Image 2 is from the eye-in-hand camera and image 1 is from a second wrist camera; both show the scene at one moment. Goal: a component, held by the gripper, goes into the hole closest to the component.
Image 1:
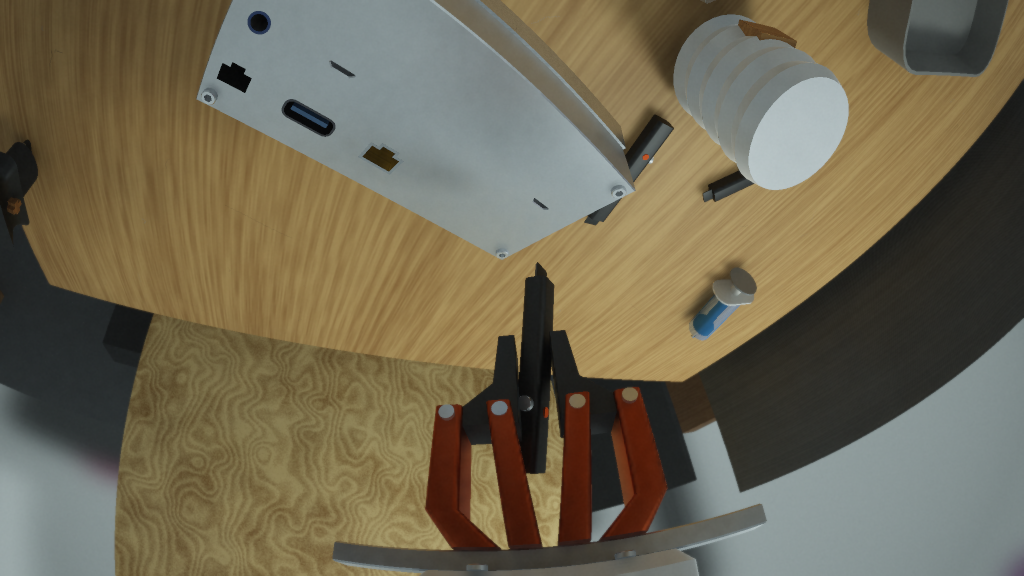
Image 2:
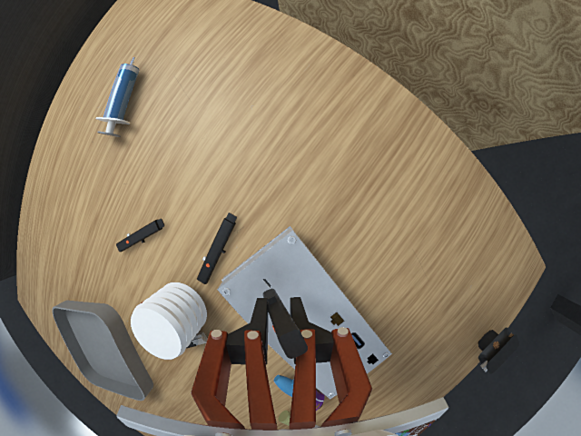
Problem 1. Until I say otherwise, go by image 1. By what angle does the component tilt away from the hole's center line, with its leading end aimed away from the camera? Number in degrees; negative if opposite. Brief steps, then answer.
Leading end at (540,267)
50 mm back along its center line: (533,404)
If it were straight, that would be at (550,402)
The difference has a component of 2.1 px farther from the camera
At about 0.6 px/mm, that's 2.1 / 0.6 = 3.5 mm
Its rear end leans asin(3.5 / 50) = 4° that way, so its leading end points closer to the camera
Final answer: -4
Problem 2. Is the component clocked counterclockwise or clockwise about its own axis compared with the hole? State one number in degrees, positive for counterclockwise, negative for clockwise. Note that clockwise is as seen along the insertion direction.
-16
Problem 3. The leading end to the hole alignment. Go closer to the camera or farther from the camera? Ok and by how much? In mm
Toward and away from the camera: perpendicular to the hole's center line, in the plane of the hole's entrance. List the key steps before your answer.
Image 1: leading end at (540,267), hole at (540,204)
Image 2: leading end at (270,295), hole at (267,283)
Let g be the gap along the axis, d the offset away from image 1's camera, and s the offset to the right in image 1
s ≈ -1.9 mm
In image 1 it looks 22.8 mm out along the axis: 0.76 g + 0.65 d + 0.01 s = 22.8
In image 2 it looks 7.9 mm out along the axis: 0.28 g - 0.96 d + 0.08 s = 7.9
Solving: g = 29.8 mm, d = 0.3 mm
Final answer: closer, 0.3 mm
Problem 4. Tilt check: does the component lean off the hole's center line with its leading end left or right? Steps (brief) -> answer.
Leading end at (540,267)
50 mm back along its center line: (533,404)
If it were straight, that would be at (550,402)
The difference has a component of 17.3 px left
At about 3.11 px/mm, that's 17.3 / 3.11 = 5.6 mm
Its rear end leans asin(5.6 / 50) = 6° that way, so its leading end points right
Final answer: right
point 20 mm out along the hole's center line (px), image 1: (543,244)
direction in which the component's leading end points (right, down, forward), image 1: [0.07, -0.91, 0.40]
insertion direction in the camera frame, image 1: [-0.03, -0.88, 0.48]
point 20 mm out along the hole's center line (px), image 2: (267,291)
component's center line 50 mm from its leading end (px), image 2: (282,322)
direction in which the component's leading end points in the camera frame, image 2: [-0.20, 0.07, 0.98]
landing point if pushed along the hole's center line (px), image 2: (269,282)
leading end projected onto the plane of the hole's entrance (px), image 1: (535,205)
